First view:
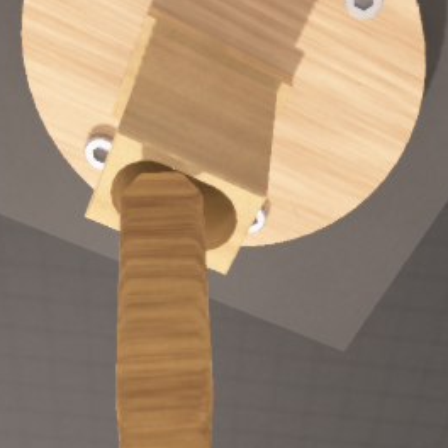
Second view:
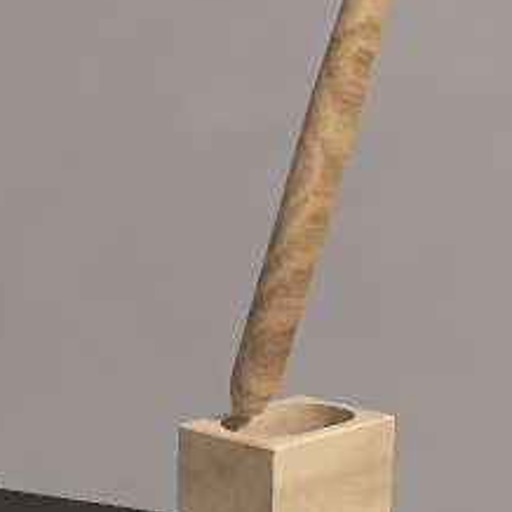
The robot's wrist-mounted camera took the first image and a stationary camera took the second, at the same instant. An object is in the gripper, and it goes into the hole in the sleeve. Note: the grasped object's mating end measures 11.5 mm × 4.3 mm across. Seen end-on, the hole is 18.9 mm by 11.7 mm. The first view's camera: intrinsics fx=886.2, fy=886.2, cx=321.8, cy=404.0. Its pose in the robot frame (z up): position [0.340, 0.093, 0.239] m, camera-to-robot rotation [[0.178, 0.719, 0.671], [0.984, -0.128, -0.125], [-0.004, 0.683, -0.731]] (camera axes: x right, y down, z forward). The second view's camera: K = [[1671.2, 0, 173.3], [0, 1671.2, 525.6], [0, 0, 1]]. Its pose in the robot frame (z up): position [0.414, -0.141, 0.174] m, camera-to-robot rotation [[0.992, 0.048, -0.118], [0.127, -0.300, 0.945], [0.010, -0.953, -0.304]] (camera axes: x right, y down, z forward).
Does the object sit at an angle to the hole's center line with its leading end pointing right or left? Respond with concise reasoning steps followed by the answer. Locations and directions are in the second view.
Leading end at (246, 412)
30 mm back along its center line: (316, 171)
If it were straight, that would be at (252, 163)
The difference has a component of 64.1 px right
At about 8.51 px/mm, that's 64.1 / 8.51 = 7.5 mm
Its tail end leans asin(7.5 / 30) = 14° that way, so its leading end points left
Answer: left

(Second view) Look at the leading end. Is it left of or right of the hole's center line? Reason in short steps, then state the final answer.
Leading end at (246, 412), hole at (288, 419)
Gap along the axis ≈ 0.7 mm
Pushed straight in, it lands at (246, 418)
Its miss has a component of 41.5 px left
Scale that way ≈ 8.16 px/mm
Offset = 41.5 / 8.16 = 5.1 mm
Answer: left

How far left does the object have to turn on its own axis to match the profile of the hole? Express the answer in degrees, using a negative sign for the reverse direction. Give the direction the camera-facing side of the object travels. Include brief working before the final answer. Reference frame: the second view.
Across its leading end, its midline runs from (237, 408) to (256, 415)
Matched to the hole, that would run from (239, 408) to (254, 415)
So it's rolled about 25° right
Answer: 25

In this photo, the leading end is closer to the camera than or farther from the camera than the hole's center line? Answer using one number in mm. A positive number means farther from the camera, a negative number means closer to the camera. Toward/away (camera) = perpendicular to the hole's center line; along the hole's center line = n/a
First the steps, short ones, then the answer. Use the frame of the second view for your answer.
The second view: leading end at (246, 412), hole at (288, 419)
The first view: leading end at (161, 179), hole at (174, 207)
Let g be the gap along the axis, d the offset away from the second view's camera, and s the offset to the right in the second view
s ≈ -5.1 mm
In the second view it looks 0.7 mm out along the axis: 0.97 g + 0.24 d = 0.7
In the first view it looks -2.7 mm across the axis (right is positive): 0.85 d + 0.53 s = -2.7
Solving: g = 0.7 mm, d = 0.0 mm
Answer: 0.0

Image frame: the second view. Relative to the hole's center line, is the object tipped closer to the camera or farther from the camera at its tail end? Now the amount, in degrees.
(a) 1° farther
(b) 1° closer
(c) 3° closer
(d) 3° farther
d

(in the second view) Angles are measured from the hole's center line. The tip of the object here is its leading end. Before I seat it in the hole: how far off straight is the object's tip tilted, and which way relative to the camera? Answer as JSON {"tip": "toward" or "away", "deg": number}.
{"tip": "toward", "deg": 3}
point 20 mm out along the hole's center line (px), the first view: (155, 287)
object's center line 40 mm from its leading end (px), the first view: (165, 414)
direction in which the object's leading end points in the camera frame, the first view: [-0.11, -0.83, 0.55]
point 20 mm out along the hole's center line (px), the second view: (293, 255)
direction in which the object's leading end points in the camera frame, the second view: [-0.26, 0.93, 0.25]
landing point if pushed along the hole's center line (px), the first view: (162, 177)
